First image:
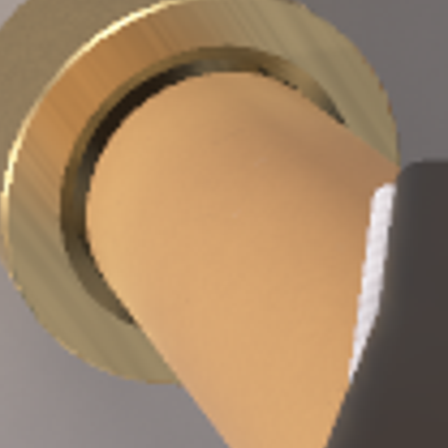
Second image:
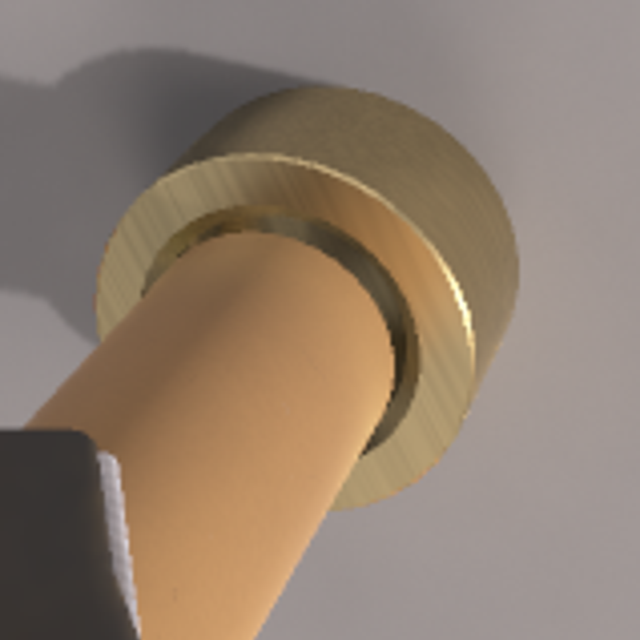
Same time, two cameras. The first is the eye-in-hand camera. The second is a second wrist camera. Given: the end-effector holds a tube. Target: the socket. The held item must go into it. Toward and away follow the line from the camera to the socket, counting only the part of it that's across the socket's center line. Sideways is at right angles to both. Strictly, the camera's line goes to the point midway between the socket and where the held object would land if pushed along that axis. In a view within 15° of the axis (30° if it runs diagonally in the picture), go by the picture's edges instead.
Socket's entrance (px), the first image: [211, 192]
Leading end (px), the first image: [218, 200]
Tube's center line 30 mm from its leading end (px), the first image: [319, 301]
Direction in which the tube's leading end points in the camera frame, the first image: [-0.44, -0.17, 0.88]
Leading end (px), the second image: [267, 349]
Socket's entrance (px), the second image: [274, 340]
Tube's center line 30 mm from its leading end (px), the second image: [170, 482]
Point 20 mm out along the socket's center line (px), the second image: [215, 422]
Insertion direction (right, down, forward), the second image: [0.44, -0.35, 0.83]
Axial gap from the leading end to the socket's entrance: 2.5 mm
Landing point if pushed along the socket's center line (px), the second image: [274, 340]
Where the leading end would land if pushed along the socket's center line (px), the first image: [211, 192]
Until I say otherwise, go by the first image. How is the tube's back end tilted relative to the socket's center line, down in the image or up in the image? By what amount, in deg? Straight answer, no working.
0 deg
